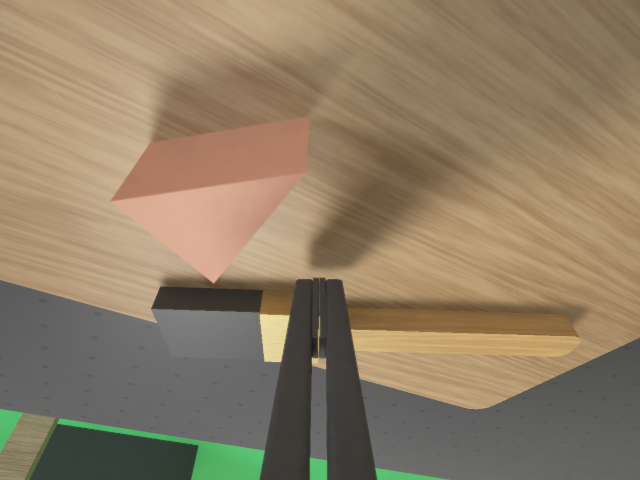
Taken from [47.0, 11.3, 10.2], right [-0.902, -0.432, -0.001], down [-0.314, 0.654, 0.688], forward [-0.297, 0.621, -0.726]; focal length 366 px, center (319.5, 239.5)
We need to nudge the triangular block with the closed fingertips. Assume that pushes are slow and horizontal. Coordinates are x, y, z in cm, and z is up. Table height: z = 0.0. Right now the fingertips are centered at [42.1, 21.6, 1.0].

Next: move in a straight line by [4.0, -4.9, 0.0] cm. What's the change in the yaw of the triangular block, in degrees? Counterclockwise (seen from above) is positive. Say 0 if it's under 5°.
38

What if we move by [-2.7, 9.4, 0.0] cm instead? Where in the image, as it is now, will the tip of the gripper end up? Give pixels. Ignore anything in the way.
[291, 394]

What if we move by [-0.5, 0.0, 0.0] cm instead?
[330, 292]
